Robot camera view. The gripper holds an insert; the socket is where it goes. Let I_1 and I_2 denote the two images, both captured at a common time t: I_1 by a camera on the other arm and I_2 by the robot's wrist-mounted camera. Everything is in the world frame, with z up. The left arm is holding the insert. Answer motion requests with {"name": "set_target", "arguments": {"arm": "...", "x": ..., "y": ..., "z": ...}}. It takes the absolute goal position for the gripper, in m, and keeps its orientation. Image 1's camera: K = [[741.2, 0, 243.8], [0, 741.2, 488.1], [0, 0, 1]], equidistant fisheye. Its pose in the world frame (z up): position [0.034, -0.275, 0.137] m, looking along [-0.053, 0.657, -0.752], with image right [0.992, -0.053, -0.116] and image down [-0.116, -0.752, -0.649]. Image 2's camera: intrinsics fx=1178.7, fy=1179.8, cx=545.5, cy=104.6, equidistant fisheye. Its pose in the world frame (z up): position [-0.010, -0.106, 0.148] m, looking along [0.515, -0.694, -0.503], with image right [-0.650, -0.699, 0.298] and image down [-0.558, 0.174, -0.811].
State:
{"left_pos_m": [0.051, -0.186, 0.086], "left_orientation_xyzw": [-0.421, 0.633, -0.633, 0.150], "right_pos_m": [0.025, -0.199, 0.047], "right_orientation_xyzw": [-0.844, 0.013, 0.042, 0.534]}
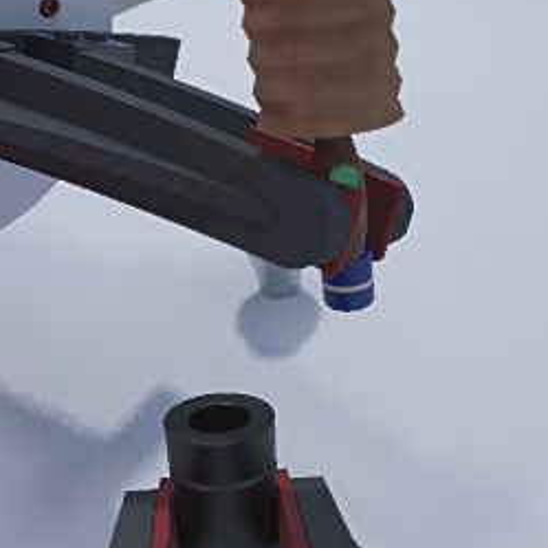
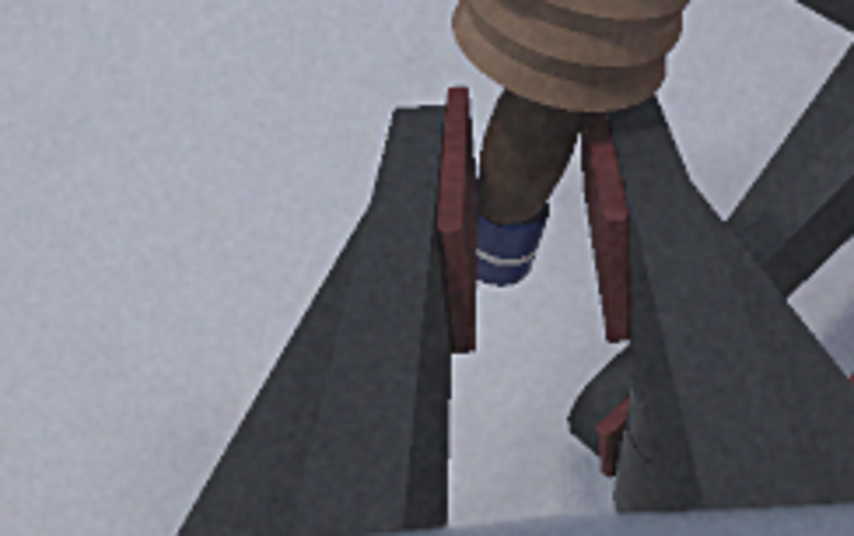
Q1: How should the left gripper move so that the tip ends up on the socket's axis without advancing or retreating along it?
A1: {"name": "set_target", "arguments": {"arm": "left", "x": 0.031, "y": -0.198, "z": 0.091}}
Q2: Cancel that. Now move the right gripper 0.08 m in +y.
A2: {"name": "set_target", "arguments": {"arm": "right", "x": 0.025, "y": -0.119, "z": 0.047}}
